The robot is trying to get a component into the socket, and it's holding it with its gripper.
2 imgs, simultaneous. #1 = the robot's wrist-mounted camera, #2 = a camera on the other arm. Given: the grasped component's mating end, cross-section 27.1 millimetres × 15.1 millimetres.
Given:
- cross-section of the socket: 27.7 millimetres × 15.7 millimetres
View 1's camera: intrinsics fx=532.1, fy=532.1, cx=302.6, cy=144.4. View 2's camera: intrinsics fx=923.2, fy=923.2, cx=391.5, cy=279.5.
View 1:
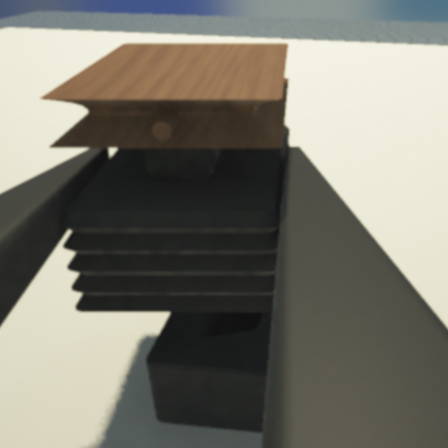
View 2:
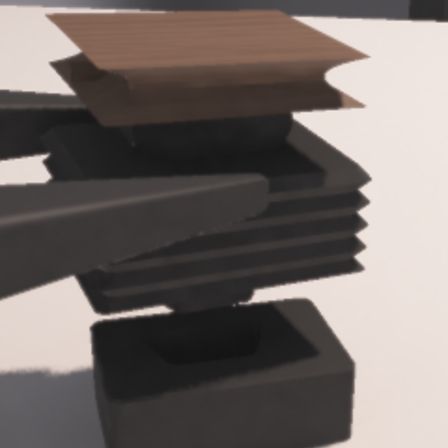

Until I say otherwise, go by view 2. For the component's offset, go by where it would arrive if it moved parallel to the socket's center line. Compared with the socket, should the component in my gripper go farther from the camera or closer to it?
It should go closer to the camera.

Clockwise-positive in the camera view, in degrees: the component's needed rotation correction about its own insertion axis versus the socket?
8°
